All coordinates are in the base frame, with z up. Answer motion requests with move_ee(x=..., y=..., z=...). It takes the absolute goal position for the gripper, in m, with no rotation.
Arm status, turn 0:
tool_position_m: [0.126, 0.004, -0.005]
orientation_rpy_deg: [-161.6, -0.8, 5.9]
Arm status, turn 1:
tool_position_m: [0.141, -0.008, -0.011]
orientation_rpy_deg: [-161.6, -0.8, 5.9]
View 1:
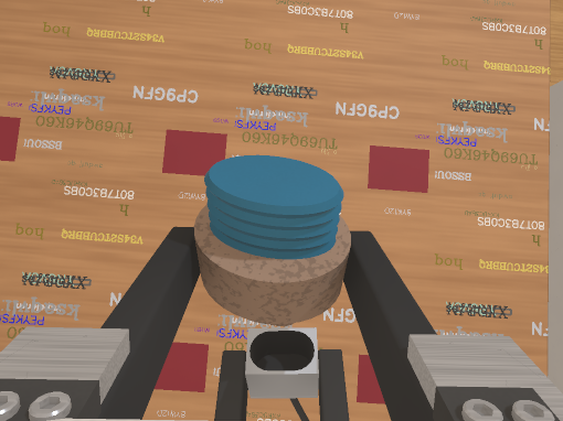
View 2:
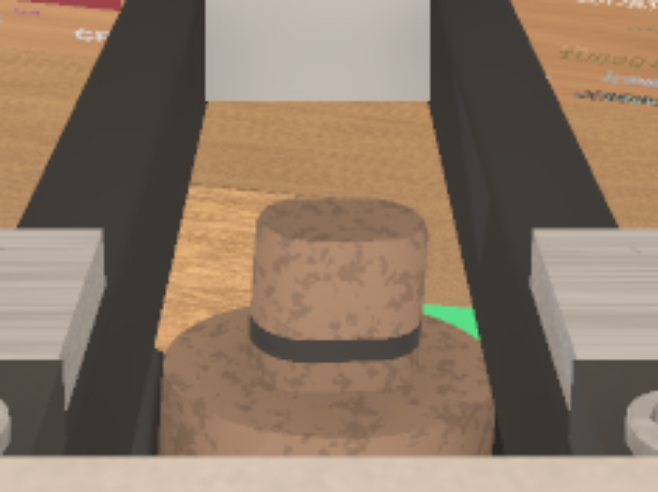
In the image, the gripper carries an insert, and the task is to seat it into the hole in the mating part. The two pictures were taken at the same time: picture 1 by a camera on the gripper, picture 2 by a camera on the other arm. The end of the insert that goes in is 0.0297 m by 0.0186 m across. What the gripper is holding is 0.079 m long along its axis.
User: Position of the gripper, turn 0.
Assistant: [0.126, 0.004, -0.005]
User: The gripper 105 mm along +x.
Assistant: move_ee(x=0.246, y=-0.008, z=-0.011)
